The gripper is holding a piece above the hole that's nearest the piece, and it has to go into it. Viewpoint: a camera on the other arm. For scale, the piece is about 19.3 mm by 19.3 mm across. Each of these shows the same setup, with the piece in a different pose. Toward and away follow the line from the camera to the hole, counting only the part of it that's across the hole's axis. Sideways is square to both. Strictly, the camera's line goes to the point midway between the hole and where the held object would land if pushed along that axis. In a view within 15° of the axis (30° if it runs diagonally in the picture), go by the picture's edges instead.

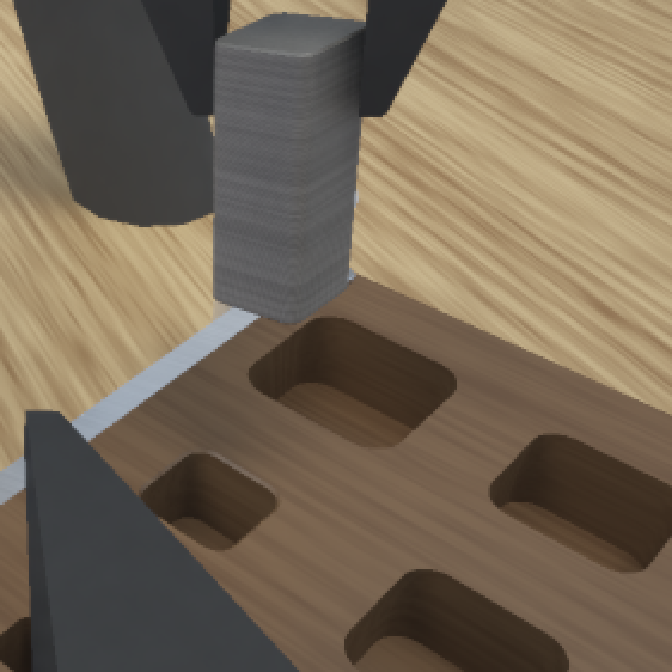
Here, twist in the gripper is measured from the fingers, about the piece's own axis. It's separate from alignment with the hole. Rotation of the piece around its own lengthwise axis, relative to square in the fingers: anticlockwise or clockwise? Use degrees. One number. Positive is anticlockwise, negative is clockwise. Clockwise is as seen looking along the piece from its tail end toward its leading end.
-25
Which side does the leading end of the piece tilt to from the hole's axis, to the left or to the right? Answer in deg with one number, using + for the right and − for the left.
8
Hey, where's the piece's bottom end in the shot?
(279, 292)

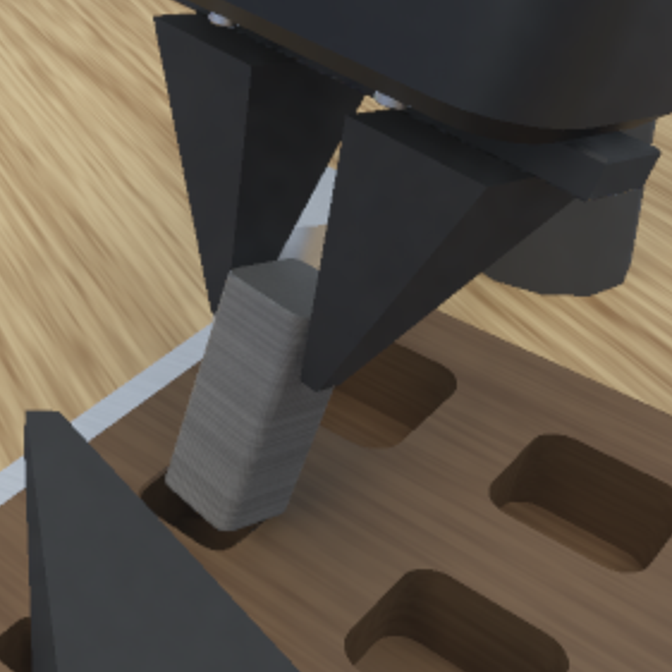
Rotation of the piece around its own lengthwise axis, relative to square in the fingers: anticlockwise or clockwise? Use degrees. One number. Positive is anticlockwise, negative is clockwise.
0
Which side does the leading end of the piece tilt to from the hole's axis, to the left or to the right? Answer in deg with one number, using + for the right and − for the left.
-6
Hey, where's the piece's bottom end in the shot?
(224, 495)

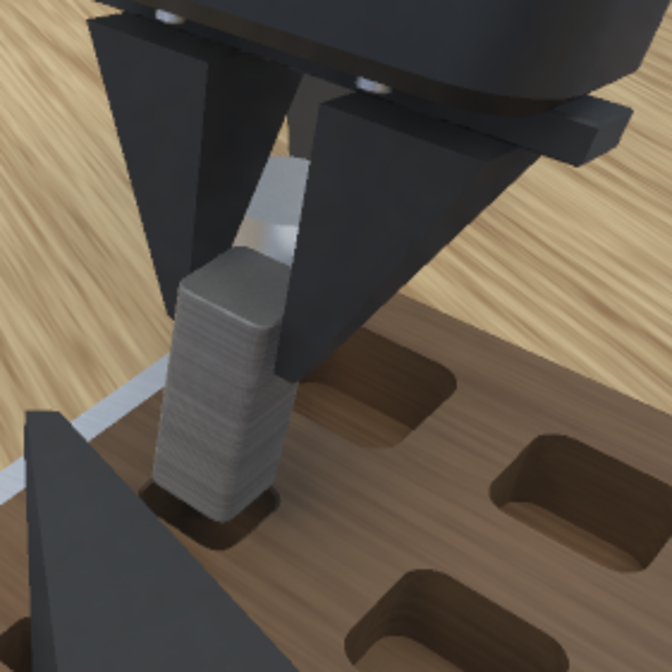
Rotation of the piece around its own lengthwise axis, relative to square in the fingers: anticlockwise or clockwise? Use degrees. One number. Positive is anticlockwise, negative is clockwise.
0
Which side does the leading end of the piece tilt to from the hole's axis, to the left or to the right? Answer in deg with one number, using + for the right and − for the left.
0
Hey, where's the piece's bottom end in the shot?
(212, 478)

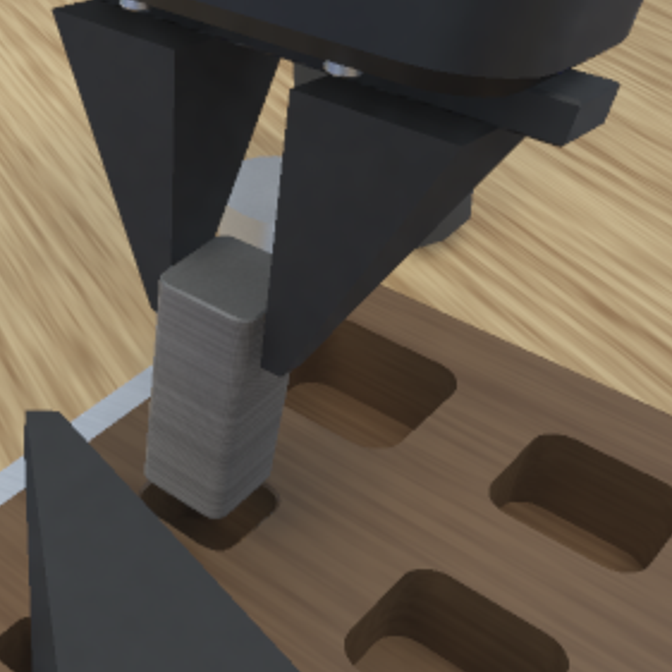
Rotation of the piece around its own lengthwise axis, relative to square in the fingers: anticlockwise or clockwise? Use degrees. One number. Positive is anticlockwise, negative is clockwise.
0
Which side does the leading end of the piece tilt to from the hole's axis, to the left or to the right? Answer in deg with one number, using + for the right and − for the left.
2
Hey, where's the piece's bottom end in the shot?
(207, 473)

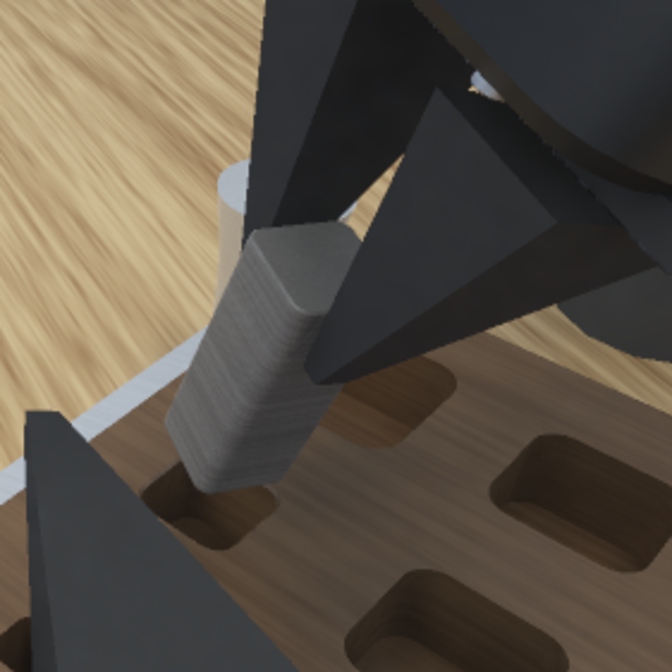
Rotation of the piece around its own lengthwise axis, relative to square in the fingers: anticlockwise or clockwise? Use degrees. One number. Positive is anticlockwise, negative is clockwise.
0
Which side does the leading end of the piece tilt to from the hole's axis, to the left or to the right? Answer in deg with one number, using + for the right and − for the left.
-11
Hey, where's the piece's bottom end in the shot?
(222, 448)

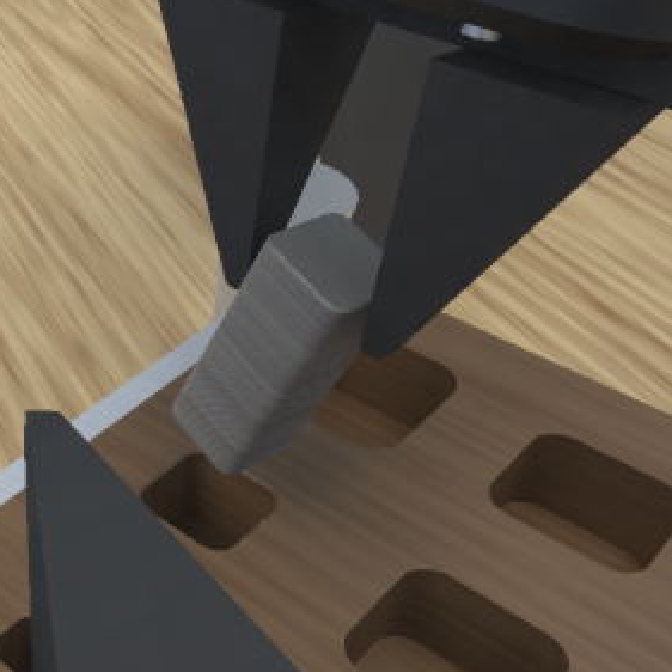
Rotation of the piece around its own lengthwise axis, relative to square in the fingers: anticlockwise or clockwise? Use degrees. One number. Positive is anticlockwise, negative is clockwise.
-10
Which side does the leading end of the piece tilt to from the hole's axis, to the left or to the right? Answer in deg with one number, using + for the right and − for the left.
-14
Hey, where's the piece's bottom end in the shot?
(229, 427)

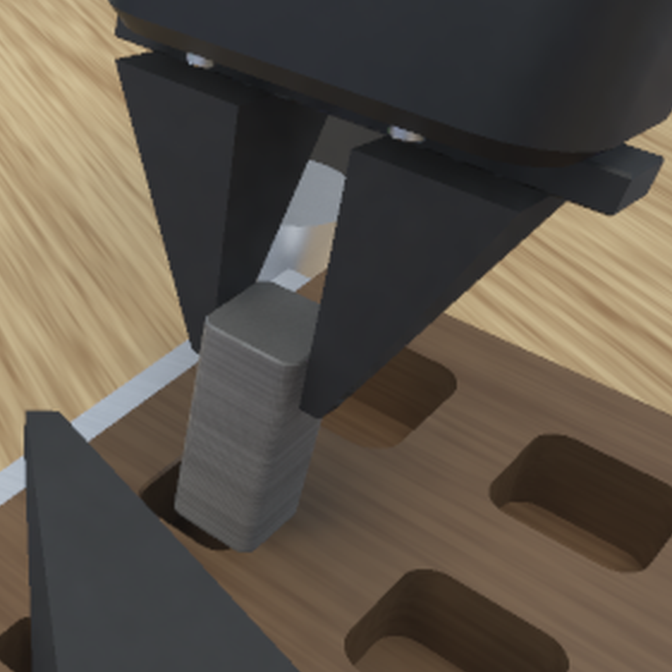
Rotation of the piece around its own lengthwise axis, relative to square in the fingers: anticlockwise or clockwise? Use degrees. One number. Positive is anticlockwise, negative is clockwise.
0
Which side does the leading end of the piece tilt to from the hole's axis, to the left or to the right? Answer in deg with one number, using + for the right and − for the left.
0
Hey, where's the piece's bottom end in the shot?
(234, 508)

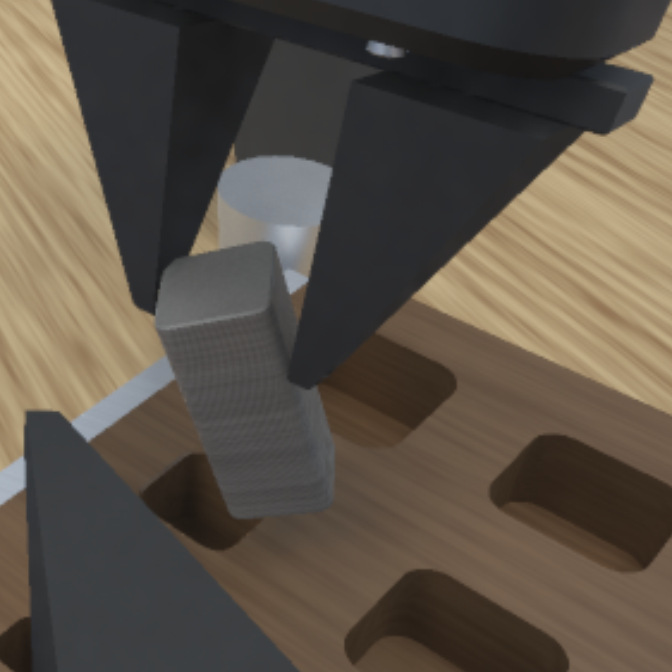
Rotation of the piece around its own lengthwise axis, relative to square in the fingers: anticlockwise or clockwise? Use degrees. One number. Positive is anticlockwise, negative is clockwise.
31
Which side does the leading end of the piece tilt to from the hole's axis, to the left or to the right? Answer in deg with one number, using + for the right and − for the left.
22
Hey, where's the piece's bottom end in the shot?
(282, 479)
